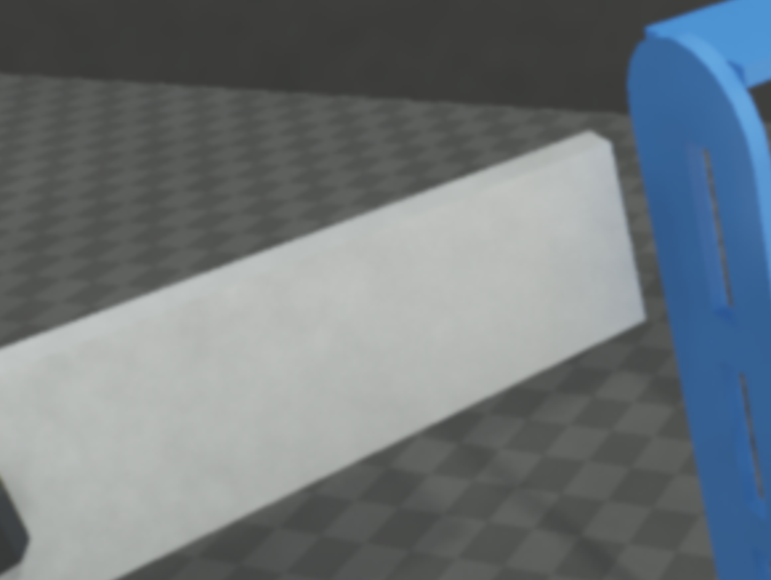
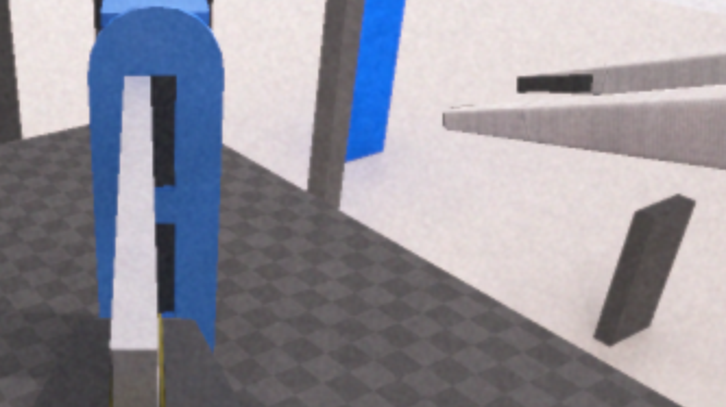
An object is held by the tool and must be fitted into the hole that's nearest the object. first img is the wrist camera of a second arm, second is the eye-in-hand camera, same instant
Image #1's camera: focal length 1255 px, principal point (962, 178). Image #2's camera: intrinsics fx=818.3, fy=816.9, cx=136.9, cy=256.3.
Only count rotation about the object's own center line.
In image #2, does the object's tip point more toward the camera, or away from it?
away
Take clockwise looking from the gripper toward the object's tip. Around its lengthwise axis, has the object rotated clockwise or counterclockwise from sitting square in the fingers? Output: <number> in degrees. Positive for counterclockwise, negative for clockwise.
1
